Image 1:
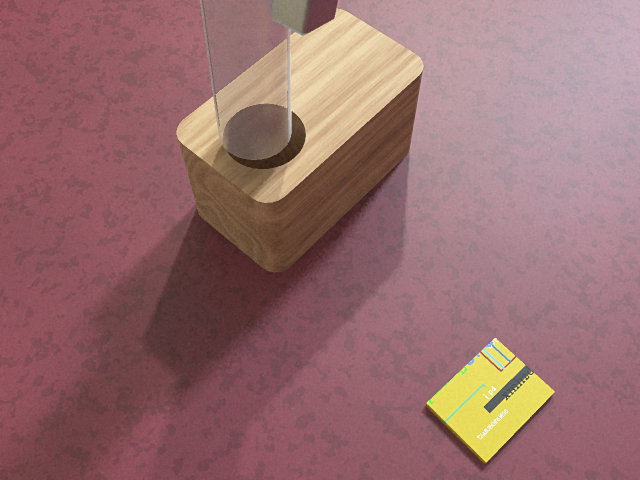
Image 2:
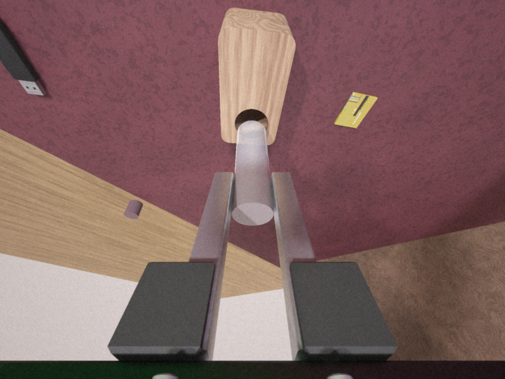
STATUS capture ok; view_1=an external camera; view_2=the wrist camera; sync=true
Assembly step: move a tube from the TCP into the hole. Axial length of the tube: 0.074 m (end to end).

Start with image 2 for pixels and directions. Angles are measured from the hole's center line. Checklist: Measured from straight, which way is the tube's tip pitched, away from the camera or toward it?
The tip is pitched 2.6° away from the camera.
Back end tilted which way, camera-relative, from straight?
Toward the camera.
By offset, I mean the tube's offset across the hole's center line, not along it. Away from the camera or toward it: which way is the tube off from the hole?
away
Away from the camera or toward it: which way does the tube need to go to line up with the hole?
toward
